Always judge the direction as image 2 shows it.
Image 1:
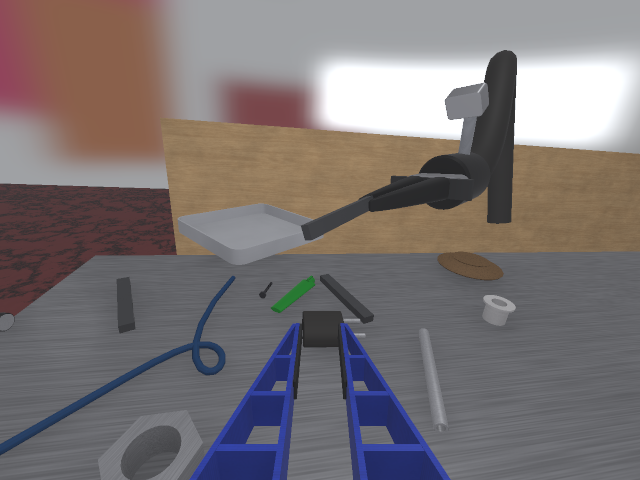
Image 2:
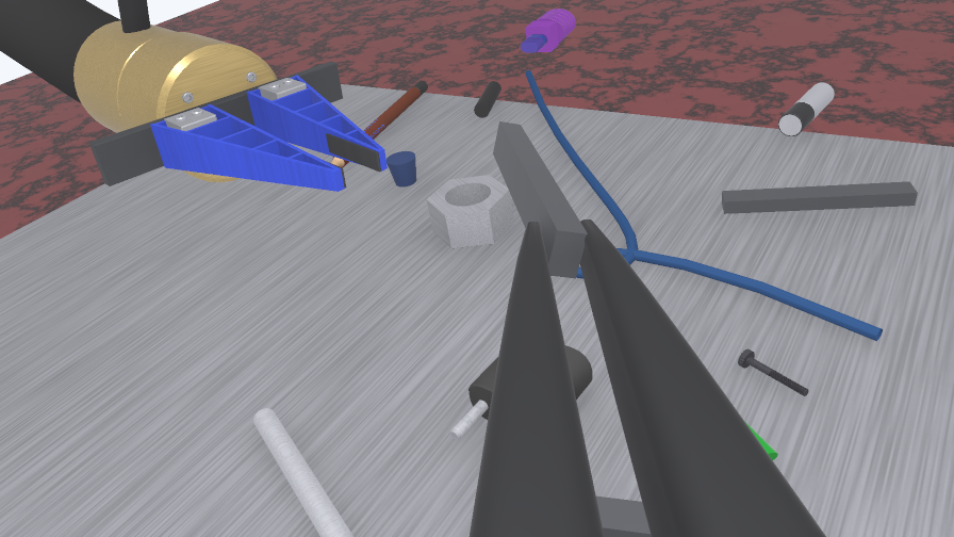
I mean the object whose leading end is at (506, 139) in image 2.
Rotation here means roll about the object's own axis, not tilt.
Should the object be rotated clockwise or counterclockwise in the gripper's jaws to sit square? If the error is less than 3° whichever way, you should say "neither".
counterclockwise
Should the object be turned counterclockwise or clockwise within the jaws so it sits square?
counterclockwise
